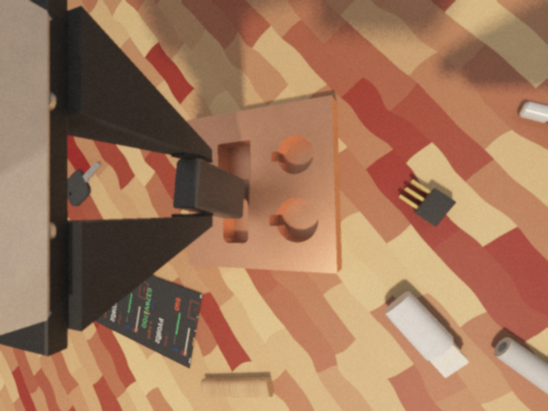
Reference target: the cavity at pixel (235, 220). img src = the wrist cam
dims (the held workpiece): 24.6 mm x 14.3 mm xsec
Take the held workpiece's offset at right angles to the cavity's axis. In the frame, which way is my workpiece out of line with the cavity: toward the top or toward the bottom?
top
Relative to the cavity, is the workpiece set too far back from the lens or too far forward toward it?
Too far forward toward the lens, 5.3 mm.
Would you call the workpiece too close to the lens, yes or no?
Yes
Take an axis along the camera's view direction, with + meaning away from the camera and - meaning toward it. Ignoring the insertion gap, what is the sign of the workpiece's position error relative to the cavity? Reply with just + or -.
-
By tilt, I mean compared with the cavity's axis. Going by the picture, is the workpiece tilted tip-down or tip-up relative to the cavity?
tip-down
